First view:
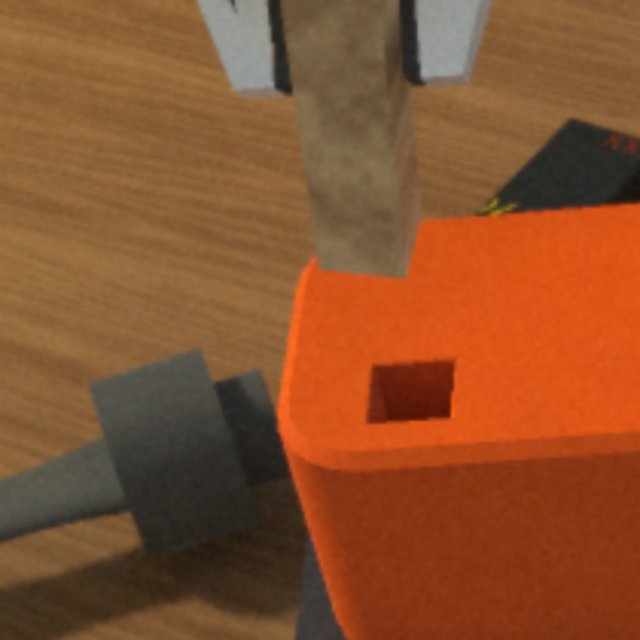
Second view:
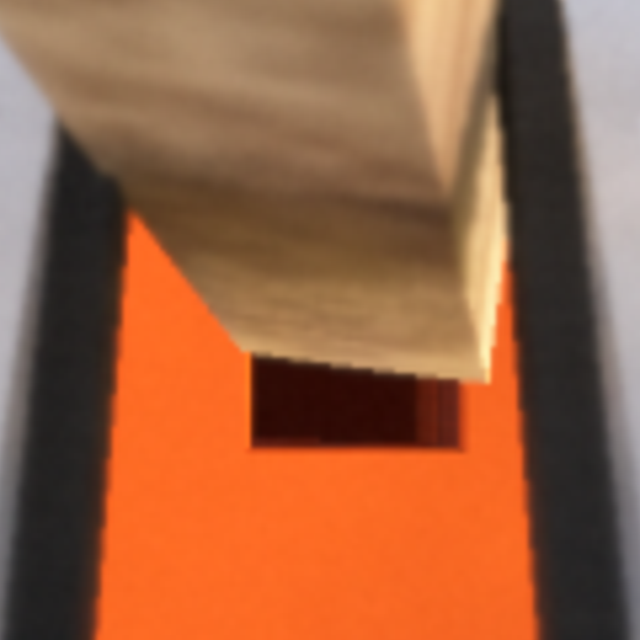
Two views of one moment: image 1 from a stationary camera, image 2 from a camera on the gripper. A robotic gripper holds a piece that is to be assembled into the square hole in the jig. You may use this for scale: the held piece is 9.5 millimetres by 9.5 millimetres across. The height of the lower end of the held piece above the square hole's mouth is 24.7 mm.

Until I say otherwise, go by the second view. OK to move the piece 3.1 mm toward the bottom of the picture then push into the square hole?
No. Tilt the piece's tail end 7 deg to the right and 7 deg toward the bottom of the picture, pivoting on its leading end. Twist it 7 deg anticlockwise, as seen from its tail end. Then make that move, and guide it straight in.
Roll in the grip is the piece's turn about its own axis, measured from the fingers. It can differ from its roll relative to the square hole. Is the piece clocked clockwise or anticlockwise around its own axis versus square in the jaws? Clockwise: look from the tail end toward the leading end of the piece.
clockwise
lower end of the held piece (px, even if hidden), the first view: (371, 246)
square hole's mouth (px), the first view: (411, 390)
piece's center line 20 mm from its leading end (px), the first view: (355, 109)
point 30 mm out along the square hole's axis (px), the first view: (364, 189)
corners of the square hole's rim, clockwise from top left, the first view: (373, 364), (455, 358), (451, 416), (367, 422)
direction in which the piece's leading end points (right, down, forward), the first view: [-0.01, 0.58, 0.81]
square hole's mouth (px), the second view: (355, 346)
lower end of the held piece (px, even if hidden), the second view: (381, 252)
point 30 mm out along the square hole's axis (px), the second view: (387, 326)
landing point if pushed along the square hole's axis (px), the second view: (355, 281)
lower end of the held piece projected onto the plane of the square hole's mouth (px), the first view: (409, 408)
